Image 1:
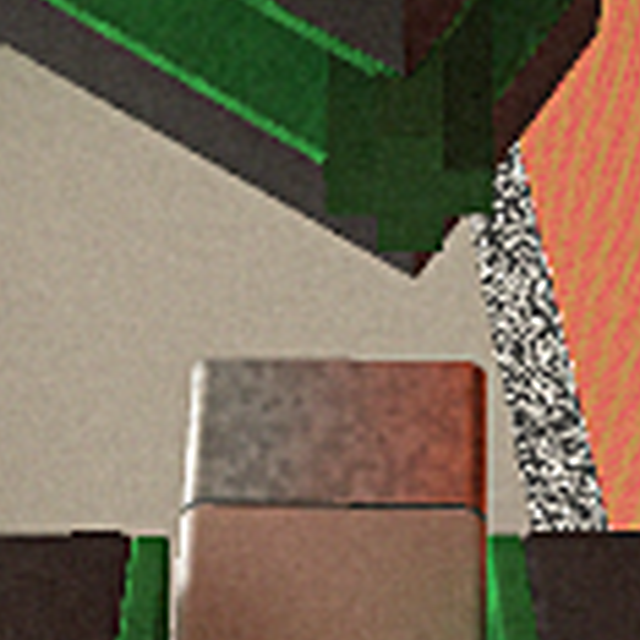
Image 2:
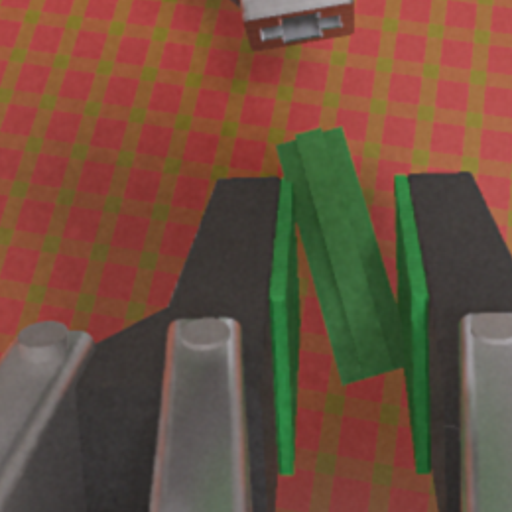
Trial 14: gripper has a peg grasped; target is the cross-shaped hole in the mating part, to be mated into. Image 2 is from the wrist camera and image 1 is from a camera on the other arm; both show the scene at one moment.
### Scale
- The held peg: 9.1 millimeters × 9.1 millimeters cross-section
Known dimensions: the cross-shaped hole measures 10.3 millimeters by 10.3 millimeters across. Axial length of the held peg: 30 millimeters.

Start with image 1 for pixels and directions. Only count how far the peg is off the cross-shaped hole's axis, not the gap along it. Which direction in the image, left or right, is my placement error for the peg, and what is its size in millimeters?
Right, 3.1 mm

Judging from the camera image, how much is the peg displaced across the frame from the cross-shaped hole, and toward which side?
3.1 mm toward the right

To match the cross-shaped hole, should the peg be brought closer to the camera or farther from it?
Farther

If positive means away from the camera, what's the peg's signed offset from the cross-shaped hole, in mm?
-1.6 mm

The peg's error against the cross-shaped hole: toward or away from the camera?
Toward

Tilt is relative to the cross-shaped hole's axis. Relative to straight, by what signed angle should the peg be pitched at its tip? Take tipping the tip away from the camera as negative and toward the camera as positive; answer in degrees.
-6°
